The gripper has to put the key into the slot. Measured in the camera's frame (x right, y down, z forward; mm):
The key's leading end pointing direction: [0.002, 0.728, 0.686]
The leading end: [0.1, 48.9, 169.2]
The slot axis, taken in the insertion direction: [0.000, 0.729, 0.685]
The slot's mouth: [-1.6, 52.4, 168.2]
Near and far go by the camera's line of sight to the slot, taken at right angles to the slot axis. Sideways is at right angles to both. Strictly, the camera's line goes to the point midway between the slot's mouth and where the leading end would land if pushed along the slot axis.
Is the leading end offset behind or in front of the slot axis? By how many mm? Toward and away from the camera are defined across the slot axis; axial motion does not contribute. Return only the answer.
Behind, 3.1 mm

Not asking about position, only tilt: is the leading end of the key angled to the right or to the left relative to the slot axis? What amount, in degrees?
0 degrees

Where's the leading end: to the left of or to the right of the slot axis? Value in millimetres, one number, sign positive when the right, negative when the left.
1.7
